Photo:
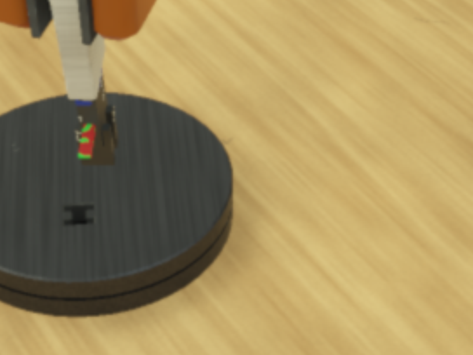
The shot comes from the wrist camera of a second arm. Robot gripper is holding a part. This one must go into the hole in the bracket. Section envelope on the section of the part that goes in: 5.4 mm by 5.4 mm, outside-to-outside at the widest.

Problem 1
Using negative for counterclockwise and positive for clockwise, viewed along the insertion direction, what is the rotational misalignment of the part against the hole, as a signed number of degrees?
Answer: +10°
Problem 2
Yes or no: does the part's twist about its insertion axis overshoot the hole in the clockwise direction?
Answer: Yes
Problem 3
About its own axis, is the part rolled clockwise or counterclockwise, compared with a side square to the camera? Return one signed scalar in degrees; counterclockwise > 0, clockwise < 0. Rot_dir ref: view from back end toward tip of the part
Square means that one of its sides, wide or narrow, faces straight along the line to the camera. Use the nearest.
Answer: -14
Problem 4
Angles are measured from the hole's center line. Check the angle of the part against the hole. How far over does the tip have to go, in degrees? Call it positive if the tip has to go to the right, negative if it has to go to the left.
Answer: -3°
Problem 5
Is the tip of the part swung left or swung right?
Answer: It's swung right.
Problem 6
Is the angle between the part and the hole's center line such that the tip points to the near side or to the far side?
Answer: Far side
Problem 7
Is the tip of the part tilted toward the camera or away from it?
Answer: away
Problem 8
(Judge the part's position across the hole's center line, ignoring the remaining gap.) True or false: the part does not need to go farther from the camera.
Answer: False
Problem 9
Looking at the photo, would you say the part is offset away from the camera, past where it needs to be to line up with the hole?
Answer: No
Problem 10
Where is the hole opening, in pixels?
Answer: (78, 213)
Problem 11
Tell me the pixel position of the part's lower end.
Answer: (100, 153)
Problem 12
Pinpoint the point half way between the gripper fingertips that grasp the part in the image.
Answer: (79, 13)
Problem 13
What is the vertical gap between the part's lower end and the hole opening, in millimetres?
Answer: 24.9 mm
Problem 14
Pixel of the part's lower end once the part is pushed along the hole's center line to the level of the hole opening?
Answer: (111, 264)
